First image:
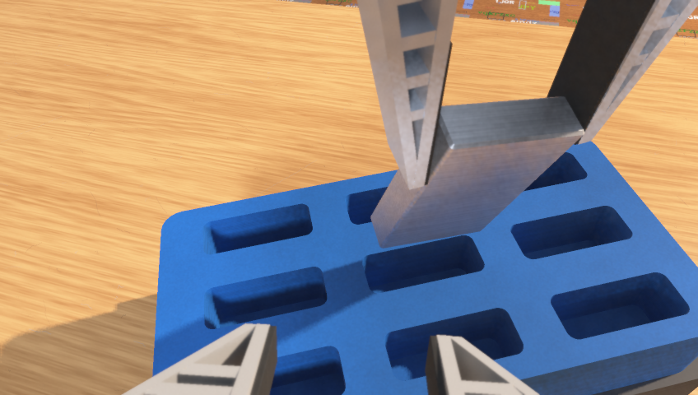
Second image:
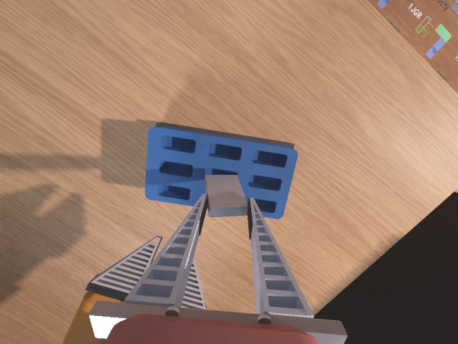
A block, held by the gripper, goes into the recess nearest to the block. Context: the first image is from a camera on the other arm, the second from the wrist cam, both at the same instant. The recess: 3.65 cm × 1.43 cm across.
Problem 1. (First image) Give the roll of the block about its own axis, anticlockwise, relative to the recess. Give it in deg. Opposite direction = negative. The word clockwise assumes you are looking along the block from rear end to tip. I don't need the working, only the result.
5

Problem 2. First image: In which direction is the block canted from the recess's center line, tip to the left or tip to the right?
left

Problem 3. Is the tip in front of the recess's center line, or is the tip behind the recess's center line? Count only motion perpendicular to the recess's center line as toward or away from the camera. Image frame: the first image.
behind

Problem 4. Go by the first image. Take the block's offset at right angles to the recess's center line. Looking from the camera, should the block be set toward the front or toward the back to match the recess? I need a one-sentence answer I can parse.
It should be set toward the front.

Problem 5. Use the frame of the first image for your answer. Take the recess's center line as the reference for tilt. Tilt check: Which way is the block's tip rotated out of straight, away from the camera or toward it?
The tip is rotated 10° away from the camera.

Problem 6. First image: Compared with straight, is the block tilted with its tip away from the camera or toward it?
It's tilted with its tip away from the camera.

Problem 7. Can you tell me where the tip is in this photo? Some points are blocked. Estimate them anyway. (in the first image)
[426, 224]

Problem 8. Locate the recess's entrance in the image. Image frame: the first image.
[422, 263]

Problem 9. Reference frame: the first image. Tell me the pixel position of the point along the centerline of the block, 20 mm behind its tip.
[454, 190]

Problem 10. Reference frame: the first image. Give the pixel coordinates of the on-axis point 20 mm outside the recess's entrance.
[426, 222]

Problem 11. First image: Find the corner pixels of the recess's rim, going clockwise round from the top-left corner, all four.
[360, 256], [470, 233], [487, 269], [371, 295]

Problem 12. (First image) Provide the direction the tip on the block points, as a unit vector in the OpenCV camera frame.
[-0.22, 0.48, 0.85]

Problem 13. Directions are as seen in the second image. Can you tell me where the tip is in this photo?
[220, 178]

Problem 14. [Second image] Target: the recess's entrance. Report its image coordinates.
[220, 176]

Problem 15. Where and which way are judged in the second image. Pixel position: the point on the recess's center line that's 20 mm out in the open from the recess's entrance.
[219, 181]

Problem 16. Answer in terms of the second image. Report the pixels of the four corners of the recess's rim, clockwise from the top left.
[204, 167], [238, 172], [235, 184], [203, 179]

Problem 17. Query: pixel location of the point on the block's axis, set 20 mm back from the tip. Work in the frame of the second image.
[223, 190]

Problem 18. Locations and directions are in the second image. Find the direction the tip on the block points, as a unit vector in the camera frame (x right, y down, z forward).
[-0.17, -0.52, 0.84]

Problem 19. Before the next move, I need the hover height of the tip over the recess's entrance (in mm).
17

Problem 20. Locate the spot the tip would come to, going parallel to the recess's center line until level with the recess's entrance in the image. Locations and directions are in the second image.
[221, 174]

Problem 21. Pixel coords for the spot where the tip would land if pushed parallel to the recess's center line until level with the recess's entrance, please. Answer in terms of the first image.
[423, 257]

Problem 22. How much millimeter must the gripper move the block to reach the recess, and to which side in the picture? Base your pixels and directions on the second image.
1 mm to the left
